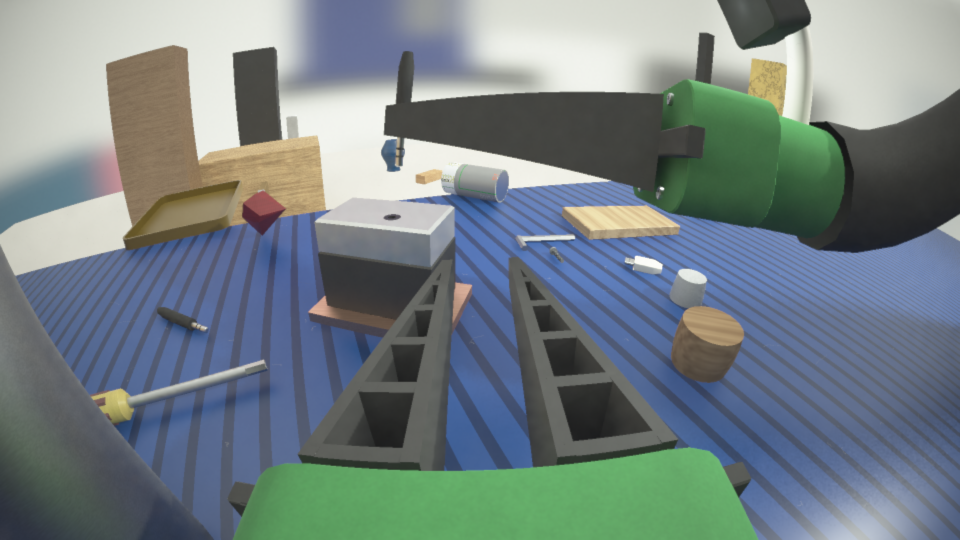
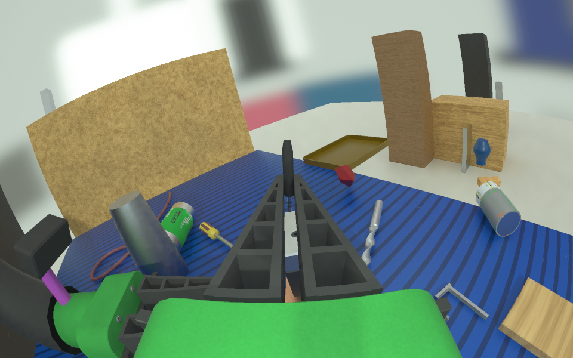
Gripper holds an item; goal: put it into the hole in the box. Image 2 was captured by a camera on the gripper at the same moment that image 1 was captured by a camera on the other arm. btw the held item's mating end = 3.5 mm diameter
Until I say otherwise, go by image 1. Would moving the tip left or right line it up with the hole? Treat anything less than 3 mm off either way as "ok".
Left
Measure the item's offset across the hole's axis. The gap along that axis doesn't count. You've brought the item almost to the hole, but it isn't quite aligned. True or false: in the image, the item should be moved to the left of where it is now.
True
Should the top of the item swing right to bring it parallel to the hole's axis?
No
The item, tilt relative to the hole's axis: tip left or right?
Left
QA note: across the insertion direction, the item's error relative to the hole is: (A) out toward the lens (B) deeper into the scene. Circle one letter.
A
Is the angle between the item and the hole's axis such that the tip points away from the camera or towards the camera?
Towards
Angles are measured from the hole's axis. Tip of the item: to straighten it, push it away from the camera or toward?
Away
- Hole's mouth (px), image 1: (392, 217)
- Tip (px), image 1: (398, 166)
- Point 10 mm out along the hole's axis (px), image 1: (390, 197)
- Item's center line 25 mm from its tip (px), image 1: (402, 111)
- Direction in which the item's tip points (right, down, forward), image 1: [-0.08, 0.96, 0.28]
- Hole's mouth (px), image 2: (296, 233)
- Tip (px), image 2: (289, 211)
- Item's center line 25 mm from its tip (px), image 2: (288, 180)
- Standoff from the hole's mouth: 24.7 mm
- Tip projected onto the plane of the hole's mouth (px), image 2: (297, 237)
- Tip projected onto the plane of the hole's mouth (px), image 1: (401, 217)
